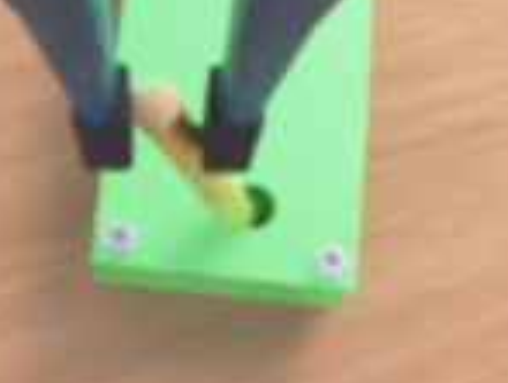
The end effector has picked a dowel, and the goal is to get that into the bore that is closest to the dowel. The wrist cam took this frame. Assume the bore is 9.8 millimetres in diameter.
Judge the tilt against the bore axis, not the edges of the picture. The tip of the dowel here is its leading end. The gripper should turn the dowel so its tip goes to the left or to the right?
So the tip goes to the left.
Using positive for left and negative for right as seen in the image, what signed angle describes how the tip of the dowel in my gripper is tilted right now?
-14°
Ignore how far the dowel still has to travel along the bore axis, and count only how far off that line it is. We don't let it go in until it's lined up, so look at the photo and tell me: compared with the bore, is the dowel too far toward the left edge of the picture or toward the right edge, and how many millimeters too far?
Toward the left edge, 4 mm
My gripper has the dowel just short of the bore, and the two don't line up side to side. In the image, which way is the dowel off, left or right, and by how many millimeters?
Left, 4 mm
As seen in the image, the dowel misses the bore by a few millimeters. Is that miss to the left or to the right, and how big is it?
To the left, 4 mm
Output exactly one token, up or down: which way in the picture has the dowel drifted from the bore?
down
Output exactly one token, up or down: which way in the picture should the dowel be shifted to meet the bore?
up
